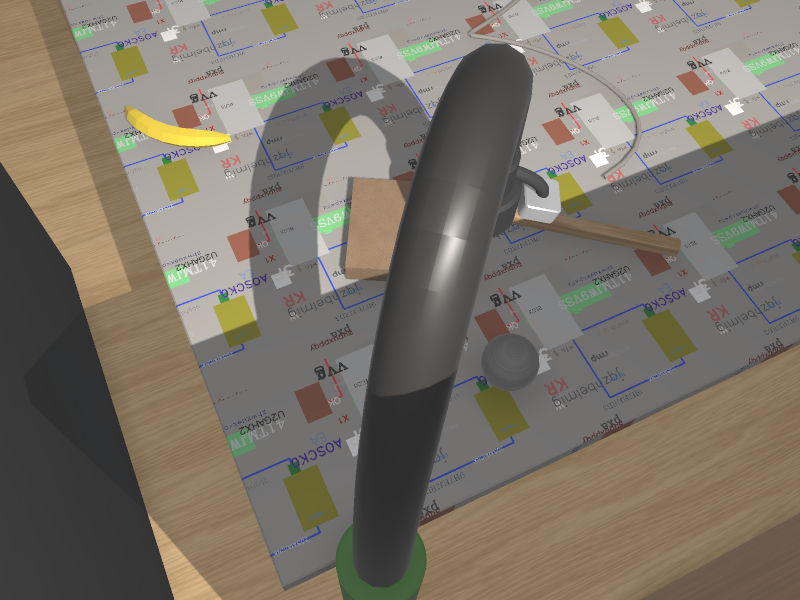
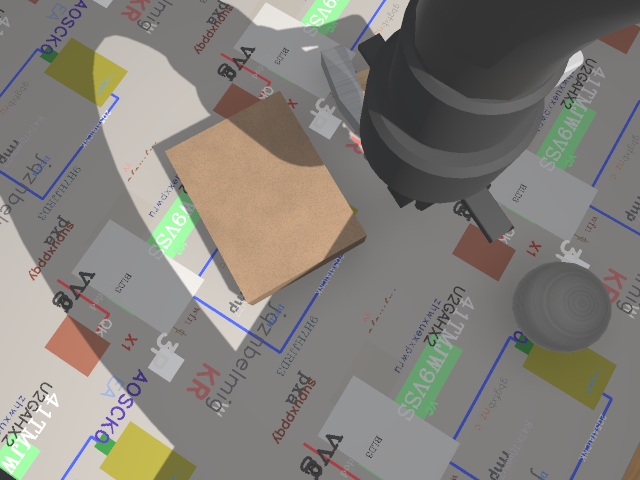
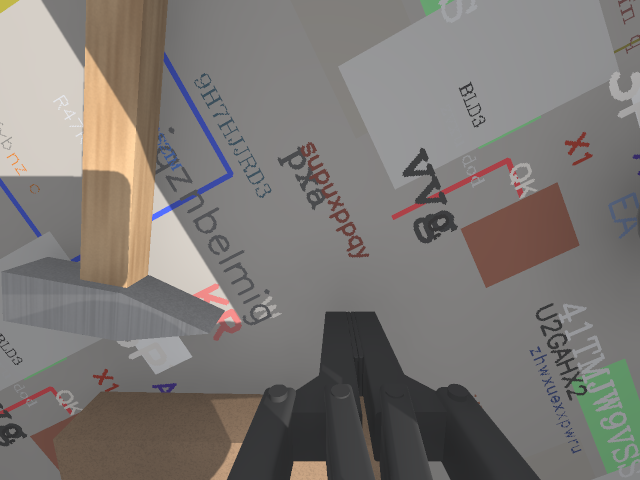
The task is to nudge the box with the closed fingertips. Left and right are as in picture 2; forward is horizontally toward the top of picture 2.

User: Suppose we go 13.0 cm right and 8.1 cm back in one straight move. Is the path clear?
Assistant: No.
